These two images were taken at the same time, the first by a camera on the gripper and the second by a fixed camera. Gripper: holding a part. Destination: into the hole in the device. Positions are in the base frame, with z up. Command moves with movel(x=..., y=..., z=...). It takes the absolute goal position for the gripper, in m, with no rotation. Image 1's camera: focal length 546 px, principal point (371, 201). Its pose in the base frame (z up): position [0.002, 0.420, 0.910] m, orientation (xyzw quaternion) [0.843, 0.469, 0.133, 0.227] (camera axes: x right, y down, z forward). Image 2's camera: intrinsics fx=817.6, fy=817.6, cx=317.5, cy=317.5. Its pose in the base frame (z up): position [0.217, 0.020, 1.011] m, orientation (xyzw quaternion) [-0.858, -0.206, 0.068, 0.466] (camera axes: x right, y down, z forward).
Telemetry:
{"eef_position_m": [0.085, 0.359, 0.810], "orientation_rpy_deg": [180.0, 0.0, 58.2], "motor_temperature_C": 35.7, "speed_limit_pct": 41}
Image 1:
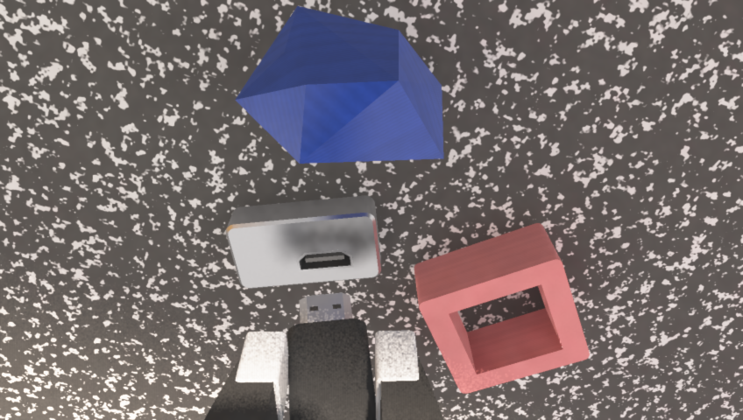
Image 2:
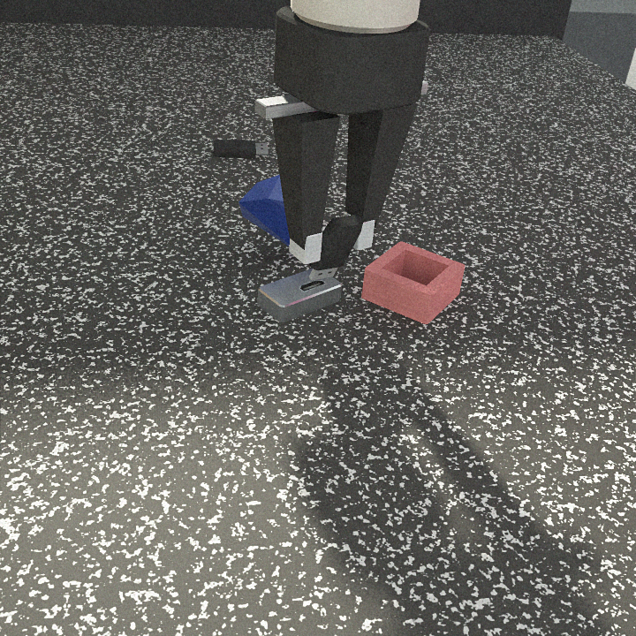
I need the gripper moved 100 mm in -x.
movel(x=-0.015, y=0.359, z=0.810)
